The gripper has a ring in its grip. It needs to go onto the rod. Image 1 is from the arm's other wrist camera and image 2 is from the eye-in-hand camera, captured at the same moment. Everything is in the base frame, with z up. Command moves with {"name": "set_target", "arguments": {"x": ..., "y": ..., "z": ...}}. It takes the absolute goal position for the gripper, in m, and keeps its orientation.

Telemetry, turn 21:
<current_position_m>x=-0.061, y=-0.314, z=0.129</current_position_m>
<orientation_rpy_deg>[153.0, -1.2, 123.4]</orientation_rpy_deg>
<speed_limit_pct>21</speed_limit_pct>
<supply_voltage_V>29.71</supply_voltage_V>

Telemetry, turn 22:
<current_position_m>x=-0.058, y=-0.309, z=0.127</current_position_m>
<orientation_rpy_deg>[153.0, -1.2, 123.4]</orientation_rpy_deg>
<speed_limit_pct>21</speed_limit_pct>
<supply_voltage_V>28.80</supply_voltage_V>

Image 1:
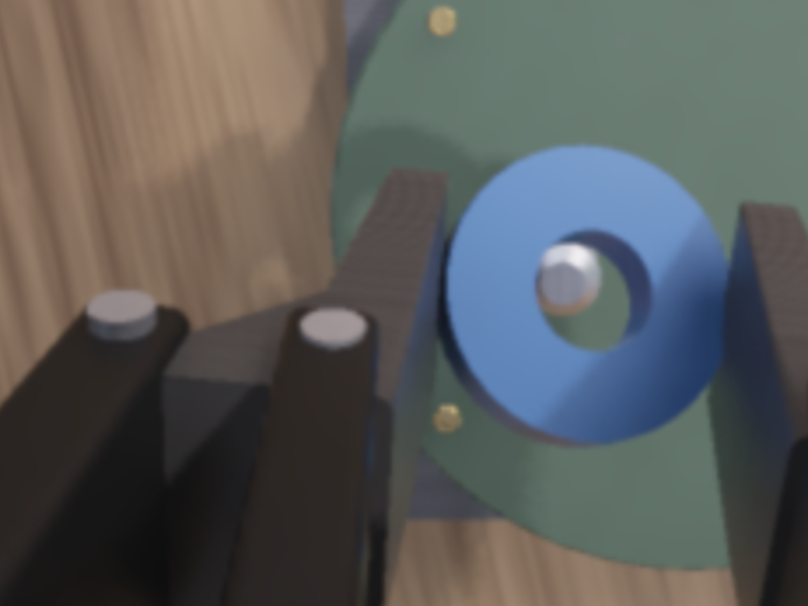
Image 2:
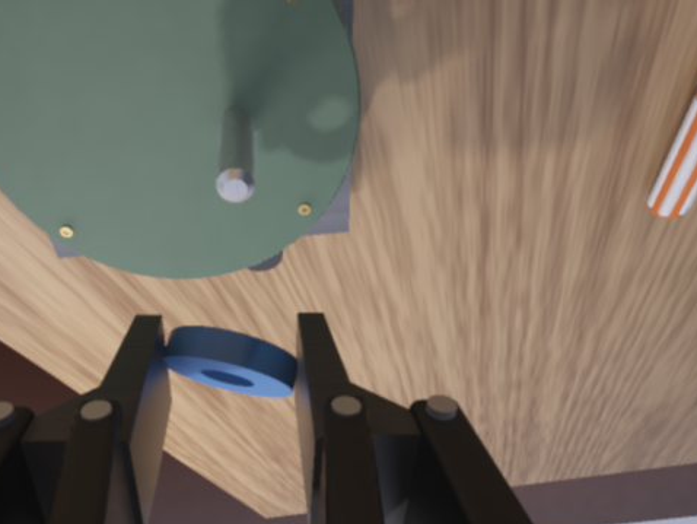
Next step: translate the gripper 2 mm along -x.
{"name": "set_target", "arguments": {"x": -0.060, "y": -0.309, "z": 0.127}}

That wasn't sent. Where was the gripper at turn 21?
x=-0.061, y=-0.314, z=0.129

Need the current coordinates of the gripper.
x=-0.058, y=-0.309, z=0.127
